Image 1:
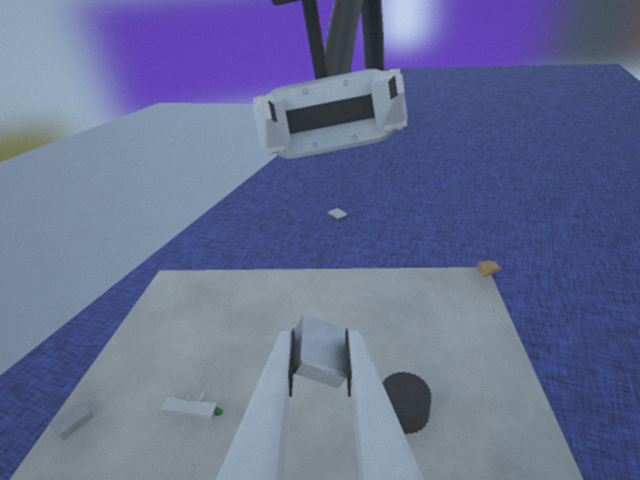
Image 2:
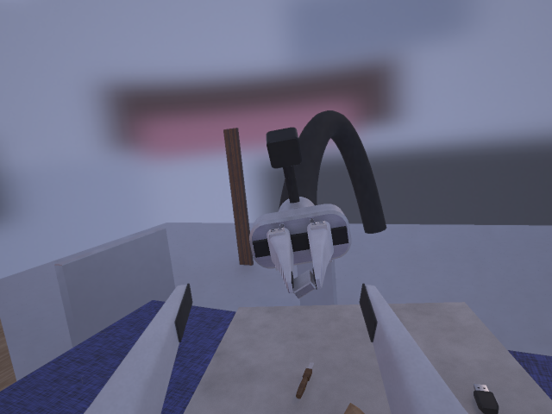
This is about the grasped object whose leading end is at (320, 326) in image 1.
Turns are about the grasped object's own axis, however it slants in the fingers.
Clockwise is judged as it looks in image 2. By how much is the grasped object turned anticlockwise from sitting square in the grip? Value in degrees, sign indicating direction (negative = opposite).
25
